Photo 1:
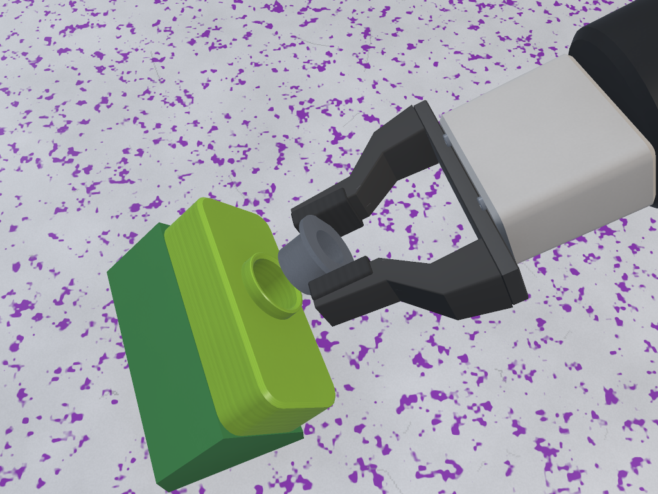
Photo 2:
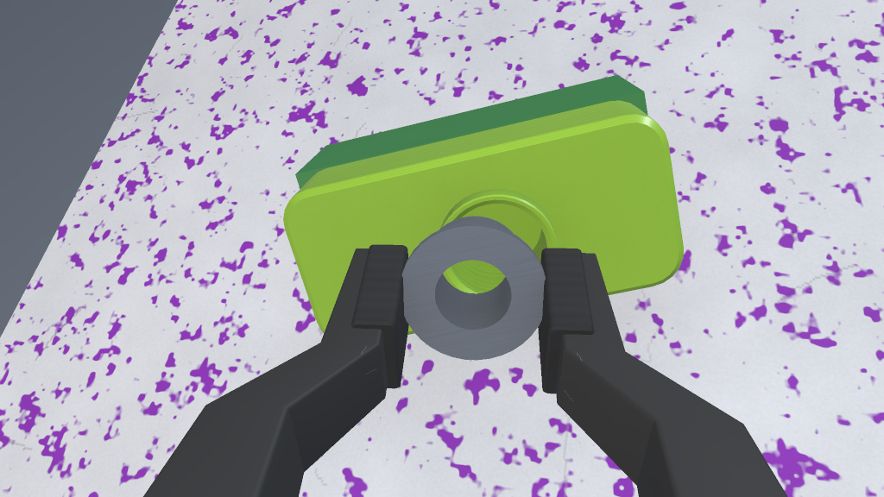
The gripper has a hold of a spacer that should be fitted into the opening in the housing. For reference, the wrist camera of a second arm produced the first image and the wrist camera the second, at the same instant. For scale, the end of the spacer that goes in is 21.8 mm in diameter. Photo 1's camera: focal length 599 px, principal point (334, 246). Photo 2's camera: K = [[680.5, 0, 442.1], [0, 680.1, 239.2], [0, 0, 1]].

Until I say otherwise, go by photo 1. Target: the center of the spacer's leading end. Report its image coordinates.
(298, 271)

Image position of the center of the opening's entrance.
(277, 281)

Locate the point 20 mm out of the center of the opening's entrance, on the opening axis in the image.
(312, 253)

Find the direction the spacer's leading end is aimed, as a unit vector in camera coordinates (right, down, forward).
[-0.74, 0.56, 0.38]

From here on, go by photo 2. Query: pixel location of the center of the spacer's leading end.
(474, 262)

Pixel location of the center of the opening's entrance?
(497, 253)

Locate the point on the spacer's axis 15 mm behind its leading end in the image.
(473, 291)

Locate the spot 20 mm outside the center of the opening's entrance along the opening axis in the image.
(498, 286)

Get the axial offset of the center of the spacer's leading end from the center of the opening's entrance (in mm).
13.1 mm

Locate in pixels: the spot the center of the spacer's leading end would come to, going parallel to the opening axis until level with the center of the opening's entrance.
(475, 242)

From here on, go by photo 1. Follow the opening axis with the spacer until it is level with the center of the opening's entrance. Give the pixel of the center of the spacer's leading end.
(274, 289)

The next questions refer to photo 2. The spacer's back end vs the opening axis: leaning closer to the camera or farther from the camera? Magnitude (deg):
Farther, 1°

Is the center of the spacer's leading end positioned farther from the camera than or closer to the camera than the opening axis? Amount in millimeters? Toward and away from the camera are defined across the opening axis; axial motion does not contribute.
Closer, 2.8 mm

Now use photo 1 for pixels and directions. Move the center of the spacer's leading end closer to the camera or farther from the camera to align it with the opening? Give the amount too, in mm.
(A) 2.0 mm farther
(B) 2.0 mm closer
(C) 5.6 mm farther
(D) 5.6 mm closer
C

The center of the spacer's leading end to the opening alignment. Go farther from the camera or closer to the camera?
Farther
